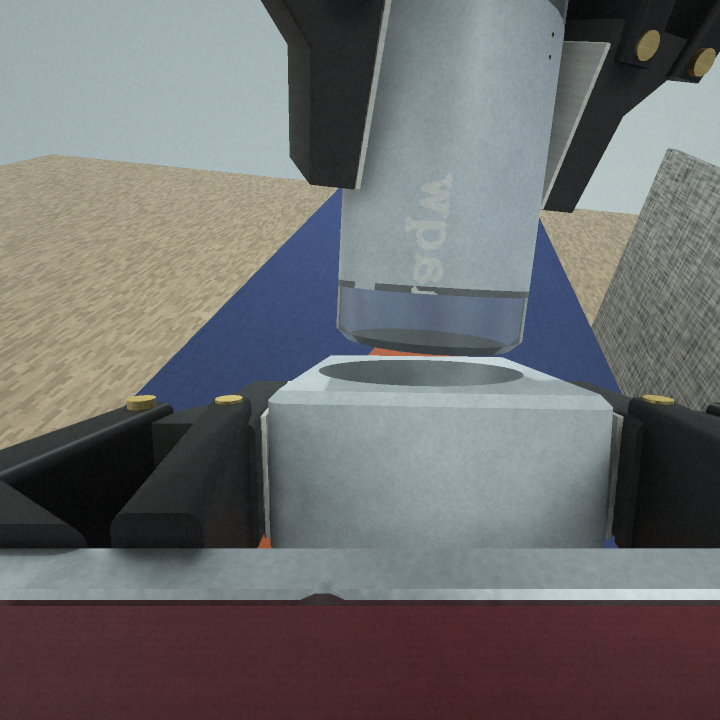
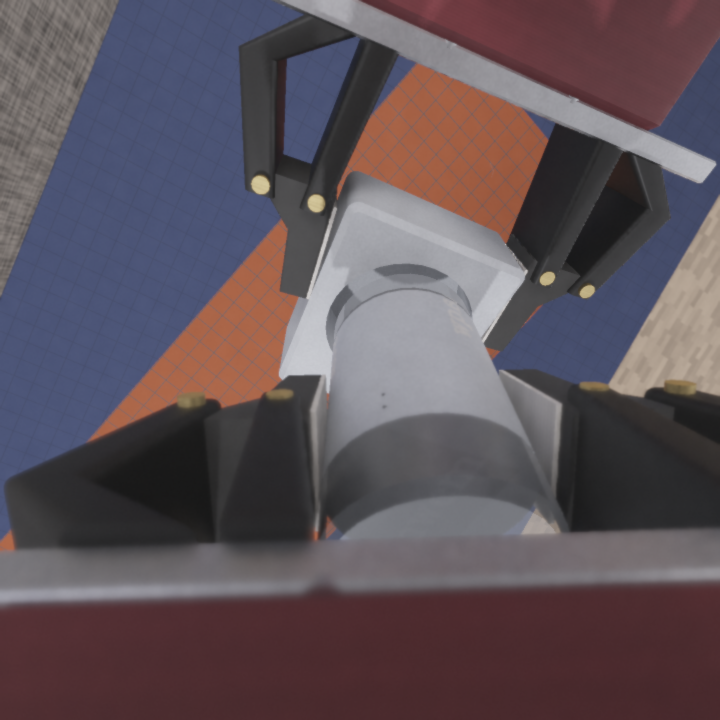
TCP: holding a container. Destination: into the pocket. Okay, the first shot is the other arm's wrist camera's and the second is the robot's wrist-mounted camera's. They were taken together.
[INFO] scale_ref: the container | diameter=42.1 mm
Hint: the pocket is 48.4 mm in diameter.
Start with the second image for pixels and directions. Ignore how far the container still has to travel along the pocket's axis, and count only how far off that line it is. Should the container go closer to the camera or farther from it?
Farther

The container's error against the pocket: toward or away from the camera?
Toward

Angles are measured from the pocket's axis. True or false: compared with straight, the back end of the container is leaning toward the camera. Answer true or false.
true

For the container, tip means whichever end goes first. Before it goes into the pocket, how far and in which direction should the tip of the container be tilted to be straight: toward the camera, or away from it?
6° toward the camera

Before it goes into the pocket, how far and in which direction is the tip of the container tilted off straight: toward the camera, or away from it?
6° away from the camera

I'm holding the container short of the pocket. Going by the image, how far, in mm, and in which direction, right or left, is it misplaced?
0.7 mm, right

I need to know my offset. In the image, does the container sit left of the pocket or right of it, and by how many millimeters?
Right of it, 0.7 mm
